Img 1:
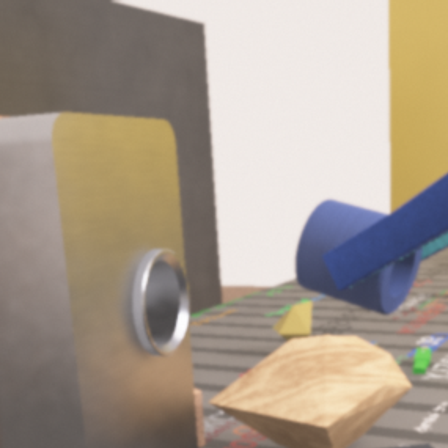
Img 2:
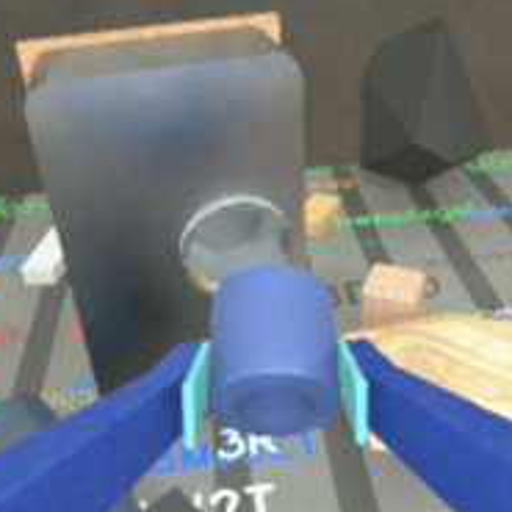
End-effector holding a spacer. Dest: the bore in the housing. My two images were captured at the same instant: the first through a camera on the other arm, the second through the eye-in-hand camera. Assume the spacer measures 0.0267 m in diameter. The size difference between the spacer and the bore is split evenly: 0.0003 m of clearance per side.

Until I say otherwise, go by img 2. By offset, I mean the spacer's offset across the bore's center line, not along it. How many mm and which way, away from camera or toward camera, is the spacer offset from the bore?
17 mm toward the camera.
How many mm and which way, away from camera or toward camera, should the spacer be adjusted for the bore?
17 mm away from the camera.
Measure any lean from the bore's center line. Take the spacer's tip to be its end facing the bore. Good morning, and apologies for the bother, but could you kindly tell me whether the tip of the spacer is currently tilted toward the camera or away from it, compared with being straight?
Toward
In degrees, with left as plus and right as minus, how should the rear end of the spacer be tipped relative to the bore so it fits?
-17°
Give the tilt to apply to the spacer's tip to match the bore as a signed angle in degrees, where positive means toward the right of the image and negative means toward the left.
-17°
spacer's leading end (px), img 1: (319, 244)
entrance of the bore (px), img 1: (167, 303)
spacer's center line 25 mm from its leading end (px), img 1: (398, 268)
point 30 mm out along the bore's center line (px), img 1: (256, 303)
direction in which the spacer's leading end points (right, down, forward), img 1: [-0.81, -0.33, 0.48]
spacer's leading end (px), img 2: (272, 303)
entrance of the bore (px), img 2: (238, 251)
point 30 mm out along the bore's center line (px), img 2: (261, 310)
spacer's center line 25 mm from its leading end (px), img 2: (274, 401)
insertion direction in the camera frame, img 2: [-0.24, -0.52, 0.82]
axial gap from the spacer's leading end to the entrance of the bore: 0.051 m
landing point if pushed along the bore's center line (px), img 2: (228, 200)
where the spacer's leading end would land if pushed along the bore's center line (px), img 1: (161, 248)
